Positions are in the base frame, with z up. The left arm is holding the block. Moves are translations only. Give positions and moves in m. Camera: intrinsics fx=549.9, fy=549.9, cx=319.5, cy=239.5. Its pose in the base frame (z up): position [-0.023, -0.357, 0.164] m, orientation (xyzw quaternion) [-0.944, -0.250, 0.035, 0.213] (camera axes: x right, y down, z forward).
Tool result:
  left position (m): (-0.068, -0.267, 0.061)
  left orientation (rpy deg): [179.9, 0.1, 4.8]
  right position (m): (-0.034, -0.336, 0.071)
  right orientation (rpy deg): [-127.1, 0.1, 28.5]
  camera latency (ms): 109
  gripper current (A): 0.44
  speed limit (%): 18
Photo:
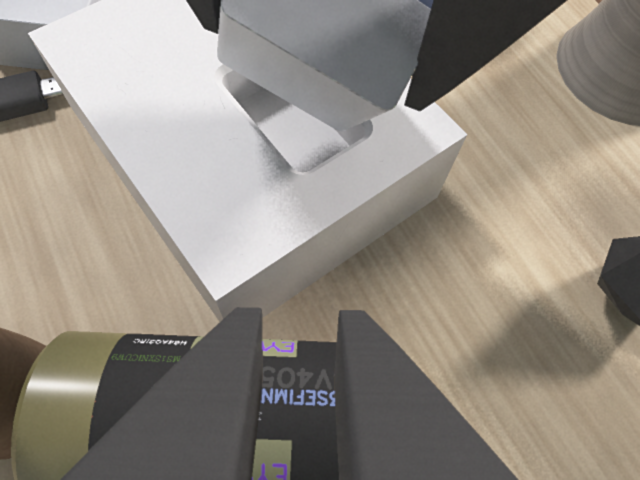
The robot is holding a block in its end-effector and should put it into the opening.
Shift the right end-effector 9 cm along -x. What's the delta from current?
(-0.090, 0.000, 0.000)
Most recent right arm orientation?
[-127.1, 0.1, 28.5]
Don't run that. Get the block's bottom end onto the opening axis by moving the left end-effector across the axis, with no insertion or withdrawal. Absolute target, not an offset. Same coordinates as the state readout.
(-0.068, -0.271, 0.061)
